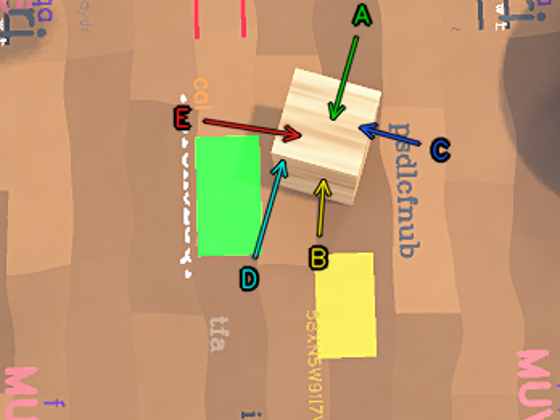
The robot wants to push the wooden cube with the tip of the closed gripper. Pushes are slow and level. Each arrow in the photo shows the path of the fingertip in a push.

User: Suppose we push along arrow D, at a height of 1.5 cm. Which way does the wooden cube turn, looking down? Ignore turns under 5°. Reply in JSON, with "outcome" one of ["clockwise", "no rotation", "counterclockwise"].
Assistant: {"outcome": "clockwise"}
